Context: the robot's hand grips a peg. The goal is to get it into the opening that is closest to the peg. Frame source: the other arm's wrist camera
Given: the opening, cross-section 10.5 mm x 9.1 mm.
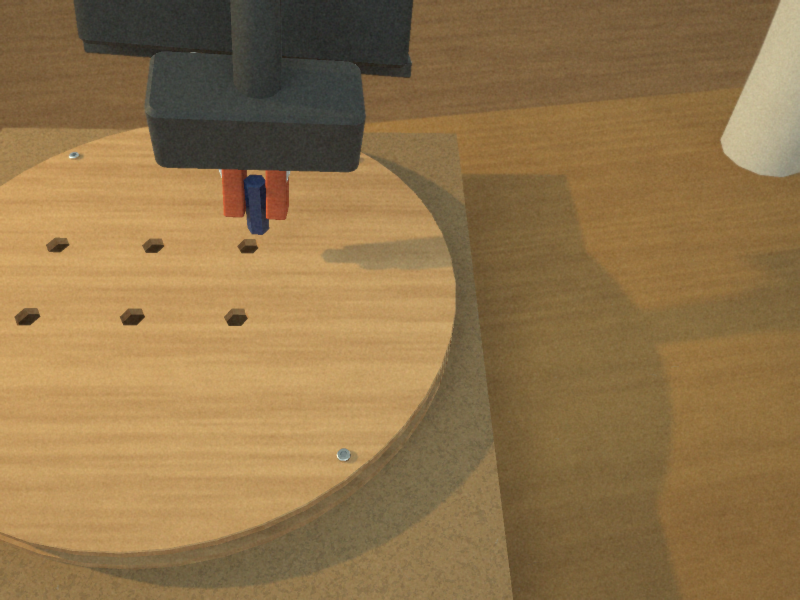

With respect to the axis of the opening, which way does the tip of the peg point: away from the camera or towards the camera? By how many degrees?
1° towards
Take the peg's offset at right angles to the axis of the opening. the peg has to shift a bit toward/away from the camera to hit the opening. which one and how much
away, 6.1 mm
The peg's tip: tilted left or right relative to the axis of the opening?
left
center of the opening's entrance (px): (248, 246)
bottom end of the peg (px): (258, 228)
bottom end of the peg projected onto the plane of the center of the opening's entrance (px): (262, 253)
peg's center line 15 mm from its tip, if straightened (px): (253, 202)
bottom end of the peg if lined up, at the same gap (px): (243, 220)
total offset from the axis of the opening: 8.3 mm
